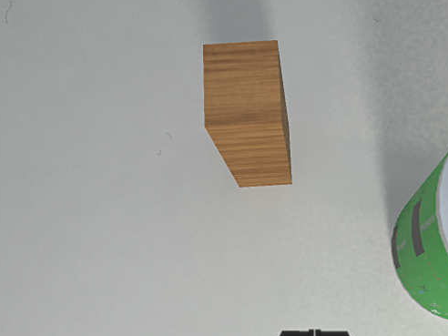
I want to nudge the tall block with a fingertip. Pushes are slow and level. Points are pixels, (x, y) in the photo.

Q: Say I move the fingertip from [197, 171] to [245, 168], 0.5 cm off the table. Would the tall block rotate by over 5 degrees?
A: Yes.
